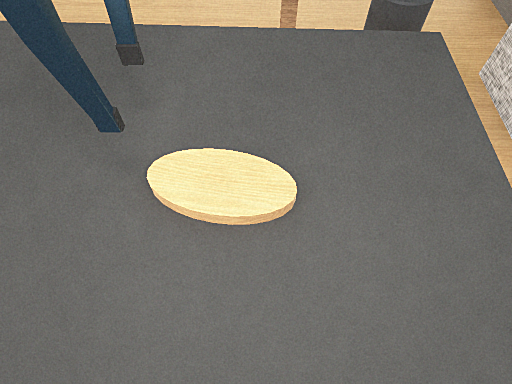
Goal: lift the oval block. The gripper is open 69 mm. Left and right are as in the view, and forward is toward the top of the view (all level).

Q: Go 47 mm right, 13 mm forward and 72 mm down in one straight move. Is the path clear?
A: Yes.
